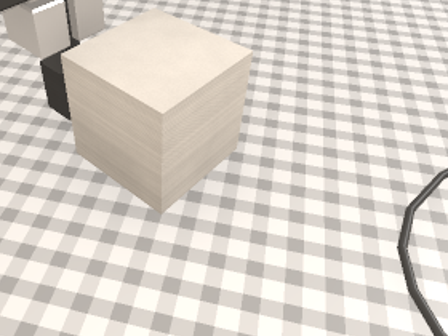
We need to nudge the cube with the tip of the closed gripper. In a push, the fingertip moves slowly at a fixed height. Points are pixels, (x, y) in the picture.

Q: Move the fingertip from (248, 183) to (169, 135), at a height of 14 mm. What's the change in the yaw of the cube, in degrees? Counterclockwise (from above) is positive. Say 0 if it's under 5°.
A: 0
